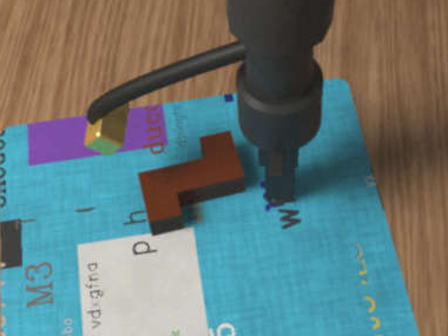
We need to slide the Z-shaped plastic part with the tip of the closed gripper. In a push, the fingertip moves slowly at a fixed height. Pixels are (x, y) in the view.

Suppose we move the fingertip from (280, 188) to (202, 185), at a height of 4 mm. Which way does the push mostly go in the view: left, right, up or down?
left

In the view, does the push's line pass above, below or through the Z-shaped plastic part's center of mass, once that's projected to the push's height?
Through it

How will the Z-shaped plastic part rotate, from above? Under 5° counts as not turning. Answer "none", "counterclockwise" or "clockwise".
none
